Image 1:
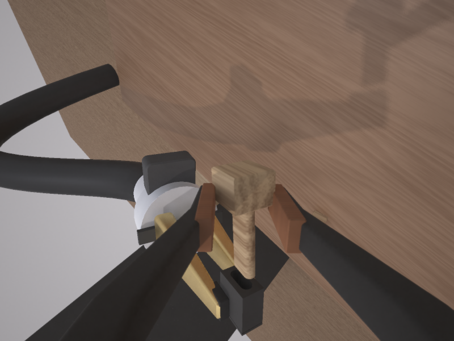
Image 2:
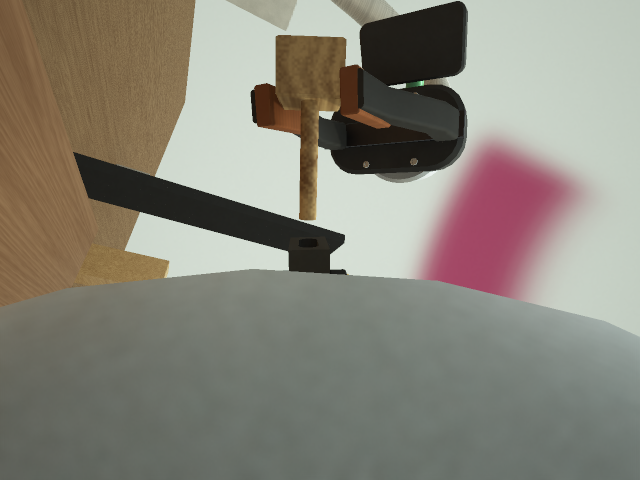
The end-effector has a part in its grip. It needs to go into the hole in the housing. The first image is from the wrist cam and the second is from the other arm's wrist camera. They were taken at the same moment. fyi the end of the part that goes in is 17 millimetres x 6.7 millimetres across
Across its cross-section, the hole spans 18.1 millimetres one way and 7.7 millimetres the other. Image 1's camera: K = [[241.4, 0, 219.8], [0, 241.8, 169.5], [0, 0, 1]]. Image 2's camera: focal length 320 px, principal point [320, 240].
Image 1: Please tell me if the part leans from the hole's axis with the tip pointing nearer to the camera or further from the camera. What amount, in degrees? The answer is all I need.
1° further

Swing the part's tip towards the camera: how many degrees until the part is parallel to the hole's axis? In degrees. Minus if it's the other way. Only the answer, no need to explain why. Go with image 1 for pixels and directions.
1
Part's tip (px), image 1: [244, 269]
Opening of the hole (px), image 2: [308, 242]

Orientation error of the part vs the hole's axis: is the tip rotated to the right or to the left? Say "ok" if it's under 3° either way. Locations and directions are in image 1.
ok

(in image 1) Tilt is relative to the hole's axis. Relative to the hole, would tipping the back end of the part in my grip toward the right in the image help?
Yes
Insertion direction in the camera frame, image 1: [0.01, 0.96, 0.29]
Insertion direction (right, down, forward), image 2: [0.01, 0.98, 0.19]

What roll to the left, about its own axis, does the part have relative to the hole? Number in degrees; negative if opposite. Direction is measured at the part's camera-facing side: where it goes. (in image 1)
2

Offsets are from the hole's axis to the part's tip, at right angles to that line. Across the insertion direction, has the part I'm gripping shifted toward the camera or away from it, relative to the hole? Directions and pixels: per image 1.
It has shifted toward the camera.

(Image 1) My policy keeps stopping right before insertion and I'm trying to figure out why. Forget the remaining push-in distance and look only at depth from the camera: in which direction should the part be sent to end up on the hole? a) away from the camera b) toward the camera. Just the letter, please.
a
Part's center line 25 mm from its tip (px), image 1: [243, 232]
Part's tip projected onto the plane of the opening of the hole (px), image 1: [244, 282]

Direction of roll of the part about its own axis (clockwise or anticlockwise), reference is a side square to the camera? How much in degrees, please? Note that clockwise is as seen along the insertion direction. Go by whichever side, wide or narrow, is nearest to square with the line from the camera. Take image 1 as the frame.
32° anticlockwise
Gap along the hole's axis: 9.8 mm
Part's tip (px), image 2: [307, 217]
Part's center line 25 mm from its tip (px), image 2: [309, 154]
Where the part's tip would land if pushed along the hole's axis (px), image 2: [308, 241]
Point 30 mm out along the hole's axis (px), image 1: [241, 236]
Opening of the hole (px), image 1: [241, 279]

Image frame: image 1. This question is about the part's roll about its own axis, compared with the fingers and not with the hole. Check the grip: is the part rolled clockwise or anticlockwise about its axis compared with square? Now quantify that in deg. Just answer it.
28° anticlockwise

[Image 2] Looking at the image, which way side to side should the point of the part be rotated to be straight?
Right

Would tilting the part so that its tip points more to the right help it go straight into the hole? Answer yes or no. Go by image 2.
yes
